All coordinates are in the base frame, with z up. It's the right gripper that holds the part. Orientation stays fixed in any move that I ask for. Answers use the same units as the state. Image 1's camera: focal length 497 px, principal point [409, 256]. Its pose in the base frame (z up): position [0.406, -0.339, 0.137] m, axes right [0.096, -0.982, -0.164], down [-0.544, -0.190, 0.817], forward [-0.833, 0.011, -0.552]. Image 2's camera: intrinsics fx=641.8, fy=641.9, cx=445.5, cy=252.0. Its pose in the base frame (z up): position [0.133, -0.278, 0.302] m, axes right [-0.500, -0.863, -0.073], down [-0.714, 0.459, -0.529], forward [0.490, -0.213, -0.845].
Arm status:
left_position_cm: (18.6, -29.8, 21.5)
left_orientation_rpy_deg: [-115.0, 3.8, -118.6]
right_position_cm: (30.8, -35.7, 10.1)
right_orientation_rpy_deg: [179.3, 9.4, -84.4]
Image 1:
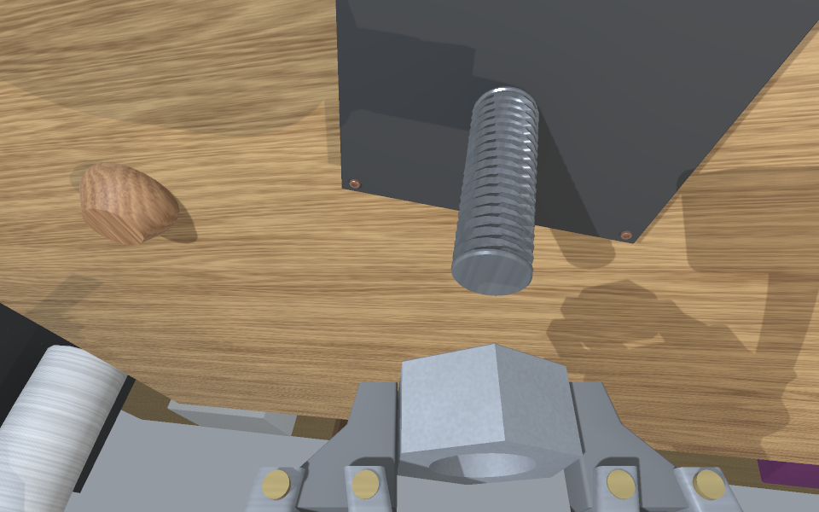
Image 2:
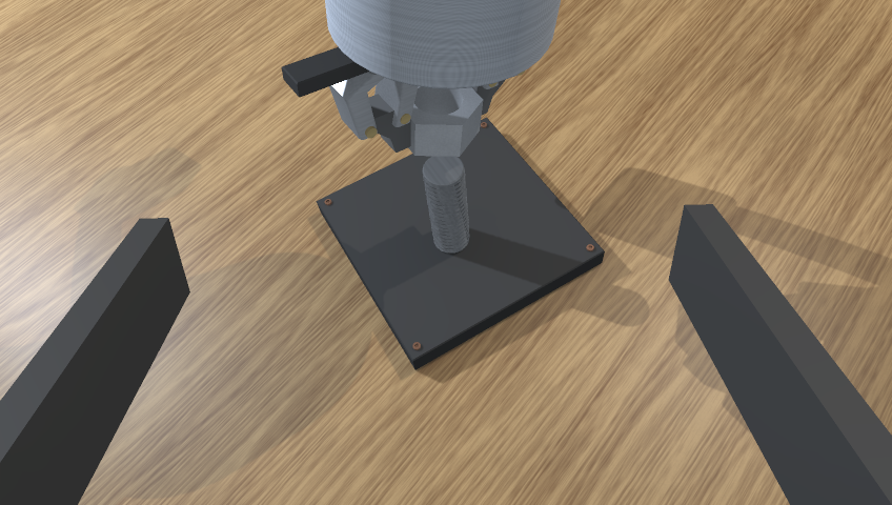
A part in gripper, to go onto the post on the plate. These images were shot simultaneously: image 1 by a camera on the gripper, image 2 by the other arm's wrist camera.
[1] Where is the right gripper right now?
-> (30.8, -35.7, 10.1)
